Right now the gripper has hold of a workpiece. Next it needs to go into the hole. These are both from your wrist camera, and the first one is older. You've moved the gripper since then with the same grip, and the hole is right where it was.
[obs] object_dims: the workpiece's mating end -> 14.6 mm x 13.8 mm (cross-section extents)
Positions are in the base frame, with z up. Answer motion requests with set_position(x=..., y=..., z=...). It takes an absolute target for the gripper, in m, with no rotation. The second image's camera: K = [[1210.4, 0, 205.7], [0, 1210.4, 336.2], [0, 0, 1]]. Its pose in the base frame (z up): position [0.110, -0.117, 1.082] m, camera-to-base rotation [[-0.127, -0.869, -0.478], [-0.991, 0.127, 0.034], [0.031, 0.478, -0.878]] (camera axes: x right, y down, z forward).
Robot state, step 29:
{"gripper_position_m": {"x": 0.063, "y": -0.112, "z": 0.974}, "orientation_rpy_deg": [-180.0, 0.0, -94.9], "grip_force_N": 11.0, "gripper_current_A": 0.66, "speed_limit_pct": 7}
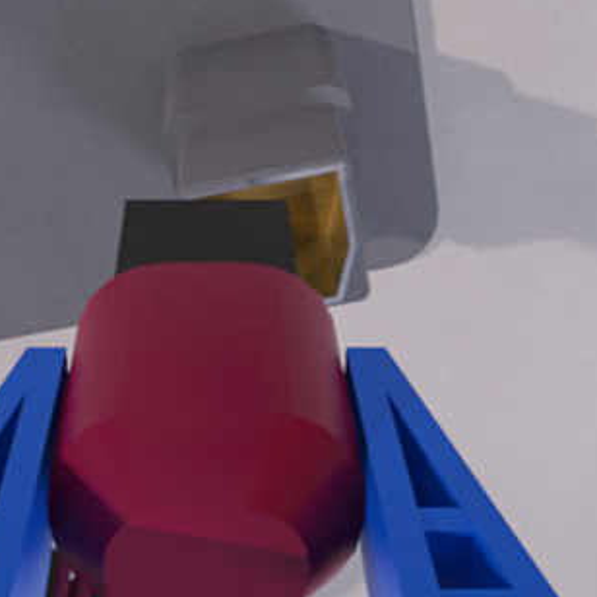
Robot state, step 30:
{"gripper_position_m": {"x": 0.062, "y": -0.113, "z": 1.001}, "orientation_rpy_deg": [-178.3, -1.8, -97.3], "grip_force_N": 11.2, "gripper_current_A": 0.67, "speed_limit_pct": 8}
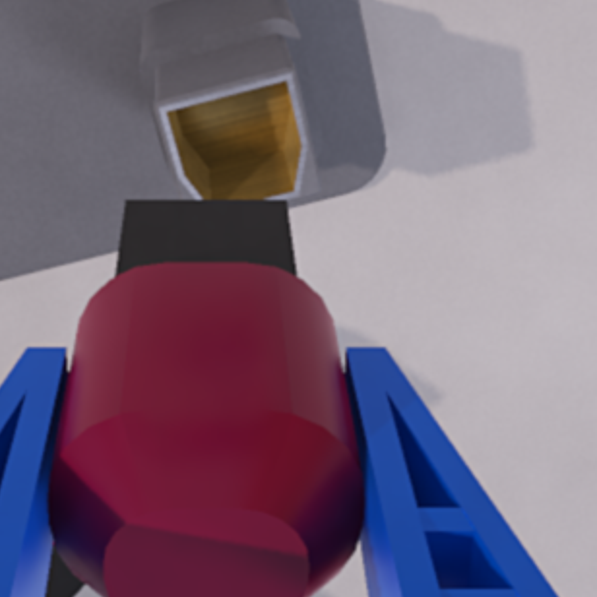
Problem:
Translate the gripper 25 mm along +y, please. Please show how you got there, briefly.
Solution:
Now at {"x": 0.062, "y": -0.113, "z": 1.001}
Move by {"x": 0.000, "y": 0.025, "z": 0.000}
x: 0.062 + 0.000 = 0.062
y: -0.113 + 0.025 = -0.088
z: 1.001 + 0.000 = 1.001
Answer: set_position(x=0.062, y=-0.088, z=1.001)
